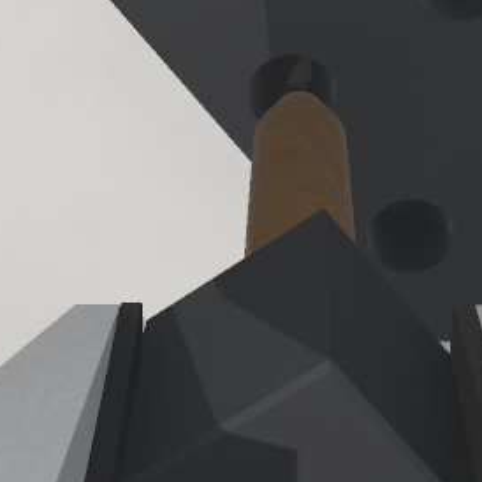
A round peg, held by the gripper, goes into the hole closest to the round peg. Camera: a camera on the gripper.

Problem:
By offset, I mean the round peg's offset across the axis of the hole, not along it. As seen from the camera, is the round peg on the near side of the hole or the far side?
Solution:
near
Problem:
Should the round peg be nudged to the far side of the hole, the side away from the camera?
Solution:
Yes
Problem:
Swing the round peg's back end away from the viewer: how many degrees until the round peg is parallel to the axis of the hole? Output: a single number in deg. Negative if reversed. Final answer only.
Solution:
-1.0
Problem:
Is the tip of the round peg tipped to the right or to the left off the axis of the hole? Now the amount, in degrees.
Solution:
1.3 degrees right
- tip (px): [299, 112]
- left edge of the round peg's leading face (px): [276, 112]
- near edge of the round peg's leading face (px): [298, 91]
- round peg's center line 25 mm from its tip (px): [300, 236]
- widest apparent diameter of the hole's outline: 89 px
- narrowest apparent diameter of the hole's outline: 79 px
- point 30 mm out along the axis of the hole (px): [296, 233]
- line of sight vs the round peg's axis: 30.5 degrees
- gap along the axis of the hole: 6.4 mm
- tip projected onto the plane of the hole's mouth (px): [298, 88]
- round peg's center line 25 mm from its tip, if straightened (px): [305, 233]
